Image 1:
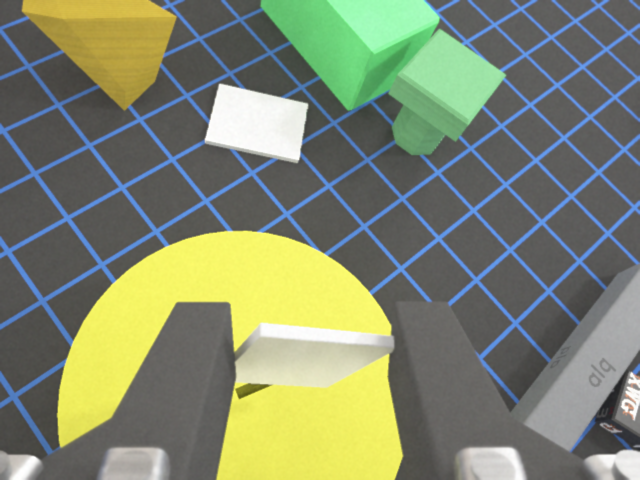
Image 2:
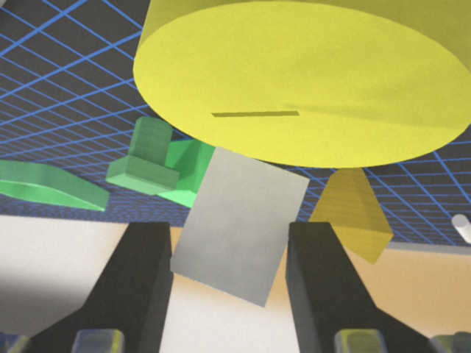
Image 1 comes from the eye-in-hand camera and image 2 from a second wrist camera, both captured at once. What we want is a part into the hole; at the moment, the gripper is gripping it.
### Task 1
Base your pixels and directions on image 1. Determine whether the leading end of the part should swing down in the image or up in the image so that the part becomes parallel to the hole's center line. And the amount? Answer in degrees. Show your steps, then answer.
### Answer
Leading end at (273, 379)
30 mm back along its center line: (328, 339)
If it were straight, that would be at (295, 349)
The difference has a component of 12.5 px up in the image
At about 6.15 px/mm, that's 12.5 / 6.15 = 2.0 mm
Its rear end leans asin(2.0 / 30) = 4° that way, so its leading end points down in the image
=> Up, 4°

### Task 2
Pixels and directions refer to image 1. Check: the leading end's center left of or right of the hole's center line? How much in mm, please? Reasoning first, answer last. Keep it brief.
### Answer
Leading end at (273, 379), hole at (285, 373)
Gap along the axis ≈ 14.1 mm
Pushed straight in, it lands at (266, 389)
Its miss has a component of 18.6 px left
Scale that way ≈ 4.22 px/mm
Offset = 18.6 / 4.22 = 4.4 mm
=> Left, 4.4 mm

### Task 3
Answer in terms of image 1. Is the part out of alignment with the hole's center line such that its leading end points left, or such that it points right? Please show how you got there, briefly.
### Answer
Leading end at (273, 379)
30 mm back along its center line: (328, 339)
If it were straight, that would be at (295, 349)
The difference has a component of 33.7 px right
At about 6.1 px/mm, that's 33.7 / 6.1 = 5.5 mm
Its rear end leans asin(5.5 / 30) = 11° that way, so its leading end points left
=> Left

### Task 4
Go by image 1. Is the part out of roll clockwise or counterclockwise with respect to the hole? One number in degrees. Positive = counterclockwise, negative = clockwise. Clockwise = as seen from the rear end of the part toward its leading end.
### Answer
-24

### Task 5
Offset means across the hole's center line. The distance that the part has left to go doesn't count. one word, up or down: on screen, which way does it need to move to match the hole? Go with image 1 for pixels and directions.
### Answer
up

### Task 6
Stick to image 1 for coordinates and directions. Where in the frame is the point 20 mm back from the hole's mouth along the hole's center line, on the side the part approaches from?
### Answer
(298, 356)

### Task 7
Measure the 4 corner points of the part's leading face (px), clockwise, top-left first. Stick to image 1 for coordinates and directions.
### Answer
(216, 371), (325, 378), (326, 387), (216, 381)

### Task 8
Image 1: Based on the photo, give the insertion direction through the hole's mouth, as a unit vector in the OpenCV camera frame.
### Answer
[-0.18, 0.38, 0.91]

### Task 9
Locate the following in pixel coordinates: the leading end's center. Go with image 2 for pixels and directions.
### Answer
(262, 162)

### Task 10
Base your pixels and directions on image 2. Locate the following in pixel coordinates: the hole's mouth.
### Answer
(253, 114)

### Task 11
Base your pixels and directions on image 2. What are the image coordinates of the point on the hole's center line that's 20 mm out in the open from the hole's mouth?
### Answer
(240, 186)

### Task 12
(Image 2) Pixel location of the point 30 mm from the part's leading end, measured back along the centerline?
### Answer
(217, 280)

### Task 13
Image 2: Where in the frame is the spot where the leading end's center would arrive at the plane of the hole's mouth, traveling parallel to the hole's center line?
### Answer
(271, 110)

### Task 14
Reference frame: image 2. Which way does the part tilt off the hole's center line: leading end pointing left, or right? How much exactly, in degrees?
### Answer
Right, 11°

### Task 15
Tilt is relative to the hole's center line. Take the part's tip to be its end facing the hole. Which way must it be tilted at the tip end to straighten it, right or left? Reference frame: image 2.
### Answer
left

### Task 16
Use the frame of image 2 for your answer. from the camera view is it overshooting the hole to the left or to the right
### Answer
to the right

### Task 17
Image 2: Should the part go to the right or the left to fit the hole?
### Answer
It should go to the left.
